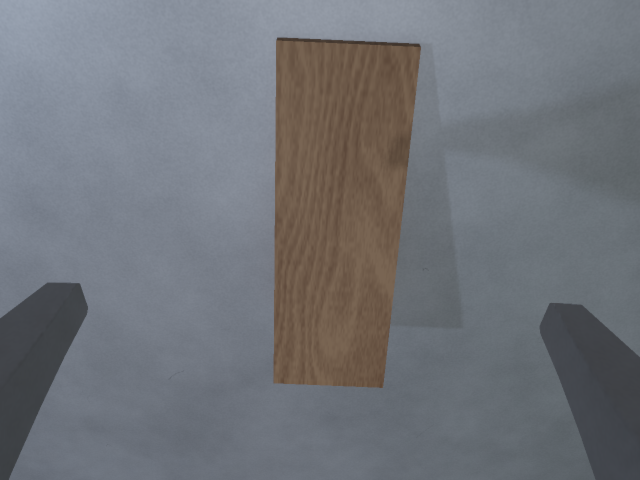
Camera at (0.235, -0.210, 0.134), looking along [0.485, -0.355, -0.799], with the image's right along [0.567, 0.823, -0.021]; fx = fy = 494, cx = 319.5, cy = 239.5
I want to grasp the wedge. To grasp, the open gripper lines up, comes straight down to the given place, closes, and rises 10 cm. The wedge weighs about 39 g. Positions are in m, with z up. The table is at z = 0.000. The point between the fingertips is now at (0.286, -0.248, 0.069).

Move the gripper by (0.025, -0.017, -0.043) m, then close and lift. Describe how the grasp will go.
The fingers miss it, and close on air.

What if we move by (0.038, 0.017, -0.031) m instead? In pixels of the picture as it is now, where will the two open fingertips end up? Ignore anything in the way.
(293, 275) and (617, 289)

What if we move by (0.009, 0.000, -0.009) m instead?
(134, 292) and (542, 309)
